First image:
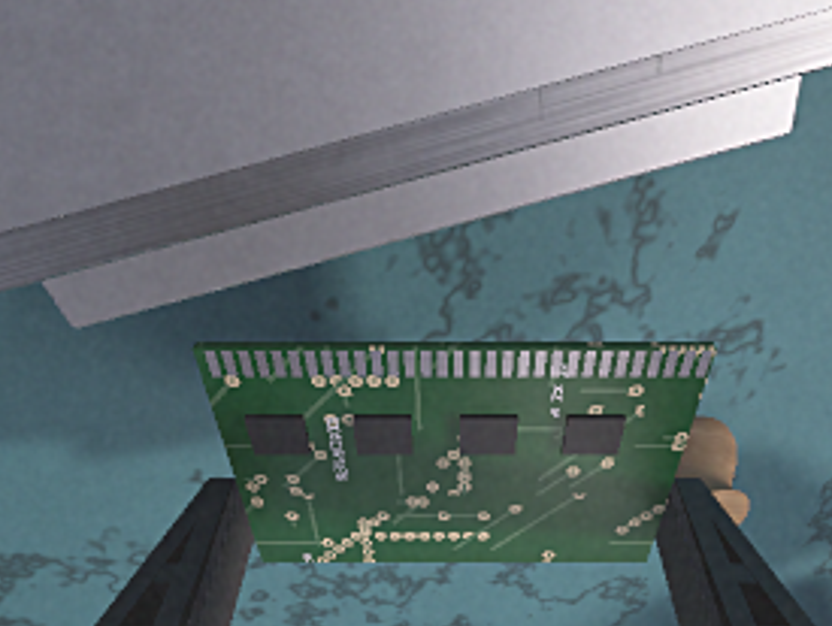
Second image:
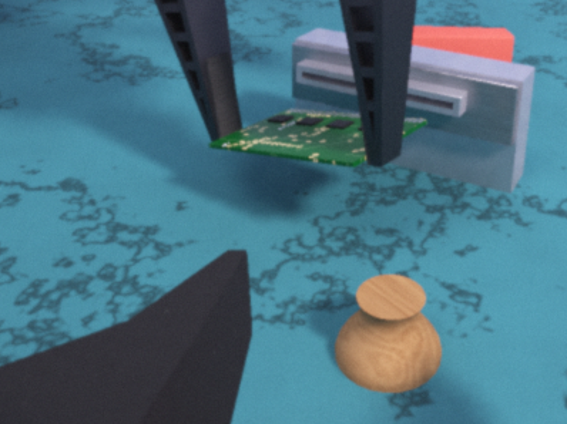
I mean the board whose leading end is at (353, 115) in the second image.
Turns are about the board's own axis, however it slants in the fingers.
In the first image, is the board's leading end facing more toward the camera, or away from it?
Toward
